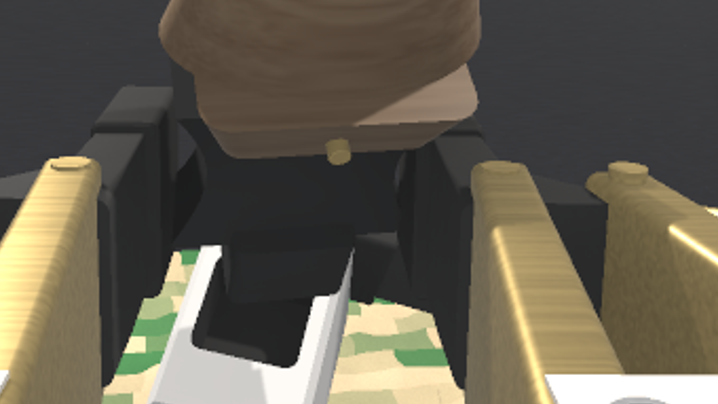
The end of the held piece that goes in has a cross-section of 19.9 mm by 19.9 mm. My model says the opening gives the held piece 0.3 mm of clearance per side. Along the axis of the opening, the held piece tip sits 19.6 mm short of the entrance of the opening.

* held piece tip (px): (276, 251)
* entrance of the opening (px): (255, 309)
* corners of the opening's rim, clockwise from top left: (219, 252), (320, 274), (295, 371), (187, 346)
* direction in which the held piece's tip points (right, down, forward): [-0.13, 0.65, 0.74]
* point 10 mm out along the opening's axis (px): (254, 282)
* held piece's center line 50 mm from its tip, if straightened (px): (274, 62)
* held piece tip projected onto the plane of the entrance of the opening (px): (277, 306)
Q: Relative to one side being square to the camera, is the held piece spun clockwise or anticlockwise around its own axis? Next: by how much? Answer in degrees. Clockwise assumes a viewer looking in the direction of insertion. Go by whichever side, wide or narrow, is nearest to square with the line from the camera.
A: anticlockwise, 19 degrees
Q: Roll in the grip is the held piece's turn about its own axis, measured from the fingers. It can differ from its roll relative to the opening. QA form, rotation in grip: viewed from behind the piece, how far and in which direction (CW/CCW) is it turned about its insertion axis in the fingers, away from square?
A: 10° CCW
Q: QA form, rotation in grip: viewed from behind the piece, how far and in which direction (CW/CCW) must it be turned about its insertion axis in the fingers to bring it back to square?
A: 10° CW
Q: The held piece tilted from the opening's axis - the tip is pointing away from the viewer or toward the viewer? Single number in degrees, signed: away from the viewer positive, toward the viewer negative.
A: 1
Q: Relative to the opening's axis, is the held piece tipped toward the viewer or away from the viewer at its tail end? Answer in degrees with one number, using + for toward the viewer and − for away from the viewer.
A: 1
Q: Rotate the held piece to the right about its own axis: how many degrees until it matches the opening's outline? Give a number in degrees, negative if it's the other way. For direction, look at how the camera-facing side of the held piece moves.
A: -23
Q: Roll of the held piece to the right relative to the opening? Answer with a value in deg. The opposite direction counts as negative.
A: 23
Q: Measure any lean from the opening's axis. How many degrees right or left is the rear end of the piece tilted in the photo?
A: 7° right.
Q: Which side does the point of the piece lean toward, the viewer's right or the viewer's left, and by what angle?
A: The viewer's left, 7°
